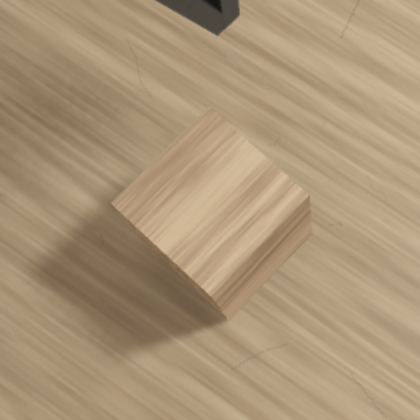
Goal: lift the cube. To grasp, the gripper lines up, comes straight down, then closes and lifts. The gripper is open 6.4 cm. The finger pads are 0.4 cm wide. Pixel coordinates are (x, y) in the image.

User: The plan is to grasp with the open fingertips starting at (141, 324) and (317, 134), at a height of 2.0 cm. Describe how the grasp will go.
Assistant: It's held firmly, and lifts cleanly.
